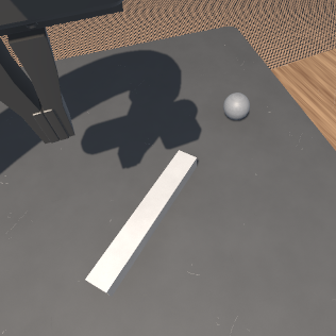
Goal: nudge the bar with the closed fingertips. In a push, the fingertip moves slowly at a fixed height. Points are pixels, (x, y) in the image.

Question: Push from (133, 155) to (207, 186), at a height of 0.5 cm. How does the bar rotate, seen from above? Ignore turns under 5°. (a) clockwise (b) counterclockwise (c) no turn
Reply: a

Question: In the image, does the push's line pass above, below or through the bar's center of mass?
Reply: Above it

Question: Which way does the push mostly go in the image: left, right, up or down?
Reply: right
